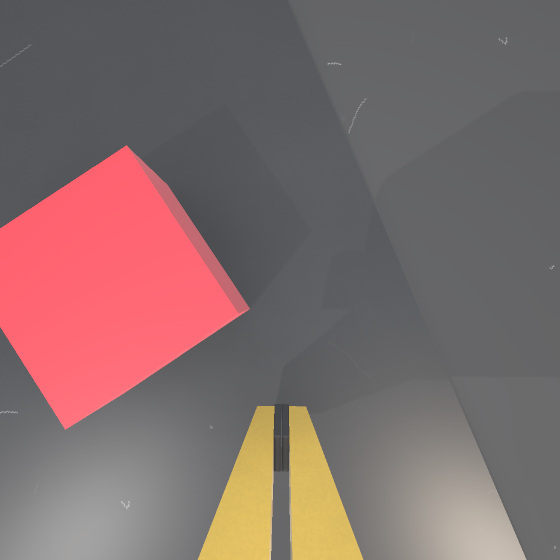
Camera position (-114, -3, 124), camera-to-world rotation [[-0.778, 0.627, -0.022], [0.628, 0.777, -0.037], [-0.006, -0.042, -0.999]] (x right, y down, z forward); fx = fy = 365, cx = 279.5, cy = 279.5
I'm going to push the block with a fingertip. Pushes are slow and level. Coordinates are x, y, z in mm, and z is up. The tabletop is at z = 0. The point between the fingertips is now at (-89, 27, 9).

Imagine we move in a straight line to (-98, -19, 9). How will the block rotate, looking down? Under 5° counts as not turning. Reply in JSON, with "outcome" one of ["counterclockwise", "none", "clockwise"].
{"outcome": "counterclockwise"}

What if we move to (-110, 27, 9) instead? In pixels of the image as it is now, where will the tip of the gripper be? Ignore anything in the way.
(332, 378)

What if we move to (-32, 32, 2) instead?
(154, 532)

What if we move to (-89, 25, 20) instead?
(277, 428)

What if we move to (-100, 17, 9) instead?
(286, 370)
